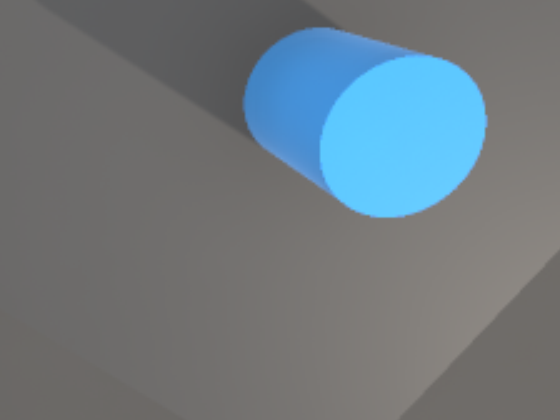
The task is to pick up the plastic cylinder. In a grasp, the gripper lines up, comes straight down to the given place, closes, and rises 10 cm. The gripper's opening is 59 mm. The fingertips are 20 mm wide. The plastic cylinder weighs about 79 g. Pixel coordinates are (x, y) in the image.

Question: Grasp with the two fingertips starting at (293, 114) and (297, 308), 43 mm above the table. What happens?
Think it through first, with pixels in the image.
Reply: Way in: a finger hits the plastic cylinder at (360, 97).
Answer: A finger hits the plastic cylinder on the way in.
